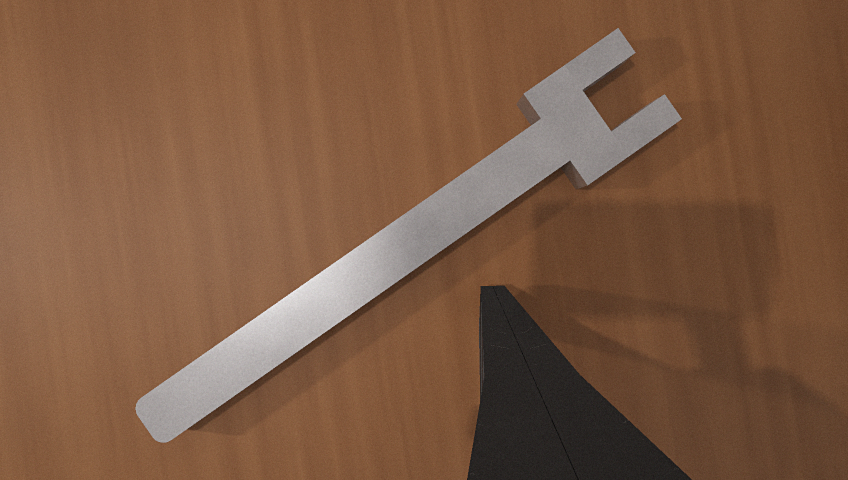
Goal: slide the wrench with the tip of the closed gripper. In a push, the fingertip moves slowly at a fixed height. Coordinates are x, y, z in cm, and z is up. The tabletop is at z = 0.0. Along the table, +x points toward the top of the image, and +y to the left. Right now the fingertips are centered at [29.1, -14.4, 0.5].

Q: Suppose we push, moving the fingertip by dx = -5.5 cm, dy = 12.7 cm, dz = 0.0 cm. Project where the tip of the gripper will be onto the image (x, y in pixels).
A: [128, 462]

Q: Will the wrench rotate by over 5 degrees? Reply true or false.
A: false

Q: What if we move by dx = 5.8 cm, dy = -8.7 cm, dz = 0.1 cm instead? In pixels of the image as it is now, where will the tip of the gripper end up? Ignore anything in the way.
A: [731, 143]
